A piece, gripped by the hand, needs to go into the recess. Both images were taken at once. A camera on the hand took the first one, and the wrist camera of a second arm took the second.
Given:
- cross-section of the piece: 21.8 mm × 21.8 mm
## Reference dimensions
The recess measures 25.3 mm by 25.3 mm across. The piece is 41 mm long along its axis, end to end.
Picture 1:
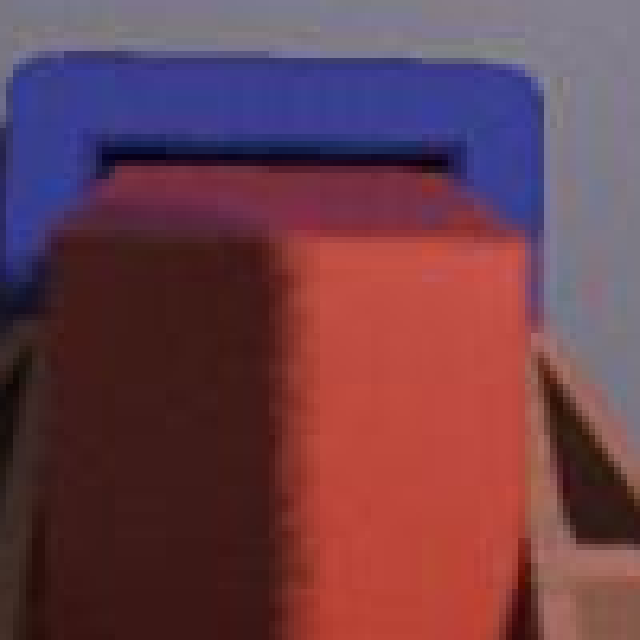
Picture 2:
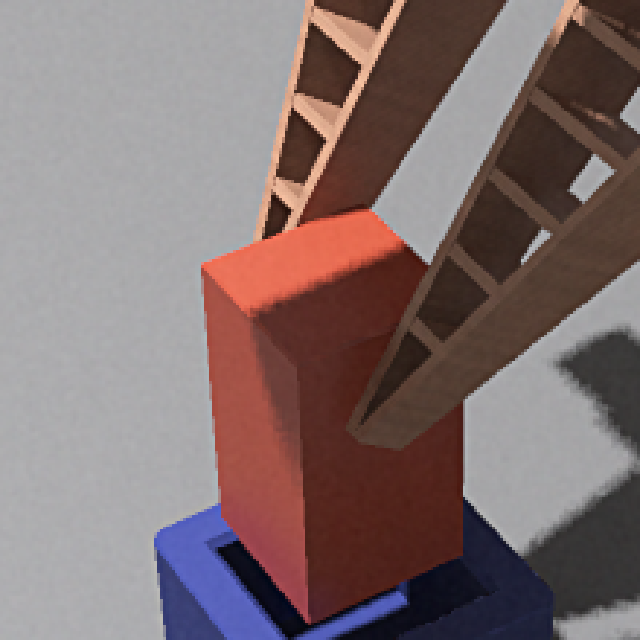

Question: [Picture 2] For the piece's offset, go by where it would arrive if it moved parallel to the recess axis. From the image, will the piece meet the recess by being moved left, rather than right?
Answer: No
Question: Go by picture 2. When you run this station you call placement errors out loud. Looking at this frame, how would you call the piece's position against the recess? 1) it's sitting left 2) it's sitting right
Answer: 1
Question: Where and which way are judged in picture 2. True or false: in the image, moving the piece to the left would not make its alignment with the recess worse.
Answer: False
